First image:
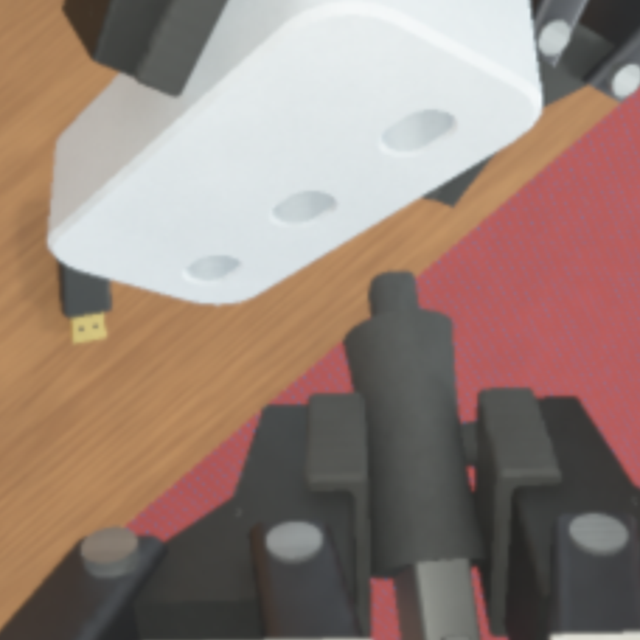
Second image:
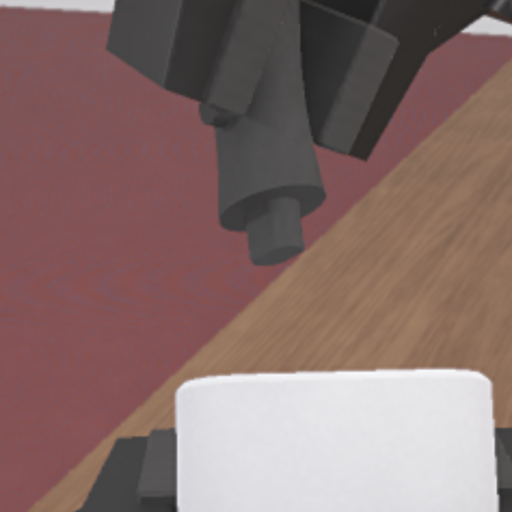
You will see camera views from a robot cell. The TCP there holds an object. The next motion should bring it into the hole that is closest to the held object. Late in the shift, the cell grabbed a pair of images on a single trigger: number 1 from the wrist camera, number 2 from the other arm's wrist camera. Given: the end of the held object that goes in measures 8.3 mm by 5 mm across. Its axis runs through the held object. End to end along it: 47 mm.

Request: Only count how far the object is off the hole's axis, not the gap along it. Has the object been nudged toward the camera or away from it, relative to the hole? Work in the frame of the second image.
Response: Away from it
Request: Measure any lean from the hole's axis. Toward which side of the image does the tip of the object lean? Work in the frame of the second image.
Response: Right
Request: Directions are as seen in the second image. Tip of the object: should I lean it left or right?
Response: Left.
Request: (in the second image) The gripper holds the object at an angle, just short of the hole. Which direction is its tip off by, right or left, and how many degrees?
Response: Right, 5.7 degrees
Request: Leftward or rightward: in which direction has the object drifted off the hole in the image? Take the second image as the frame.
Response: Rightward
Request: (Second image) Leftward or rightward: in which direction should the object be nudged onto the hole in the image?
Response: Leftward
